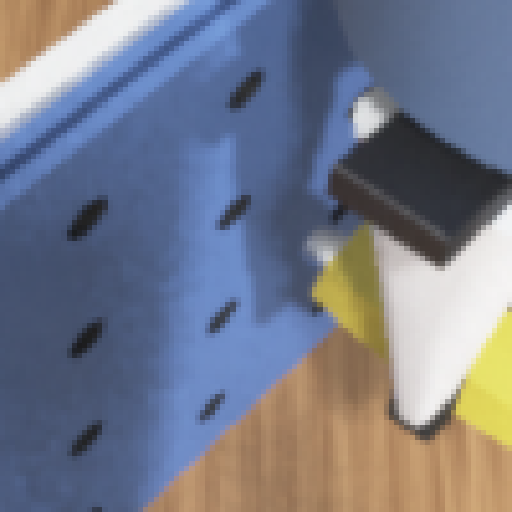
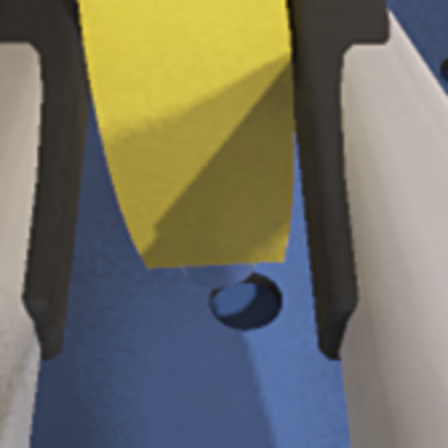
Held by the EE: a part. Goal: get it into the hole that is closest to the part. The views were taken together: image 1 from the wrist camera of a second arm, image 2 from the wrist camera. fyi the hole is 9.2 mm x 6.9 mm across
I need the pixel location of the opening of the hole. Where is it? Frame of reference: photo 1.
(233, 212)
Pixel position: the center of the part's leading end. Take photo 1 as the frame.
(313, 237)
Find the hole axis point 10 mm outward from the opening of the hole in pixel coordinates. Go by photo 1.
(277, 242)
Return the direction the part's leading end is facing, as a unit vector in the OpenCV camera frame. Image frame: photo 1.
[-0.77, -0.59, 0.23]
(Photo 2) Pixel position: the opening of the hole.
(246, 300)
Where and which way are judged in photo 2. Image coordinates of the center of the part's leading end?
(218, 262)
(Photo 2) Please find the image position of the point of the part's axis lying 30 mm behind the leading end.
(194, 62)
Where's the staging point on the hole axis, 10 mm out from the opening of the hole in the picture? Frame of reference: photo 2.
(249, 262)
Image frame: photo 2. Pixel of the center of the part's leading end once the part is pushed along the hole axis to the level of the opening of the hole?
(215, 318)
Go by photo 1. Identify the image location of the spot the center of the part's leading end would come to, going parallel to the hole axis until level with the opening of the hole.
(248, 193)
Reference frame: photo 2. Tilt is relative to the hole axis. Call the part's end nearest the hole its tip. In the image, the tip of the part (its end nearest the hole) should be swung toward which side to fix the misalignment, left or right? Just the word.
left
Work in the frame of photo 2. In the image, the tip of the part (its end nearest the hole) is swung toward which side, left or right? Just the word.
right
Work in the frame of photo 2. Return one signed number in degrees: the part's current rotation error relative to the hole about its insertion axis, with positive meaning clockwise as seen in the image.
3.6
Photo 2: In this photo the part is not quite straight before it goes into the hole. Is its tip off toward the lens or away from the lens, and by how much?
Toward the lens, 8.8°
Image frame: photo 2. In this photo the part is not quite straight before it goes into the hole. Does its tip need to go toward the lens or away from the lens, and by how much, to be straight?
Away from the lens, 8.8°
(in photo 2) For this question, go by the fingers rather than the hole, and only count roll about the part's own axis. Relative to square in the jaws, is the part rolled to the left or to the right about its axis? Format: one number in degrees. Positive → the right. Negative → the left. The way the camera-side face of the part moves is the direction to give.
-0.4
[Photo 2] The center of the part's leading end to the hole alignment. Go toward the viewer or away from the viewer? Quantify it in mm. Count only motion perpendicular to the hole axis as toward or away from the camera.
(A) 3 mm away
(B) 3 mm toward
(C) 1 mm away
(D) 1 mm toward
A
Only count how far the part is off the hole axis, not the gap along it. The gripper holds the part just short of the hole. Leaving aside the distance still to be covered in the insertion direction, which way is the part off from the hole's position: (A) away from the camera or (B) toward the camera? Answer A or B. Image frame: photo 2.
B
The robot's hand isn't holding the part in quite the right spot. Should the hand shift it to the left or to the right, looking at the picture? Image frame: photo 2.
It should shift it to the right.
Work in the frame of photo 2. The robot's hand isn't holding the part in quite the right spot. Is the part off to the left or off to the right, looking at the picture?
It's off to the left.
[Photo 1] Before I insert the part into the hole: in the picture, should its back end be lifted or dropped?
Lifted
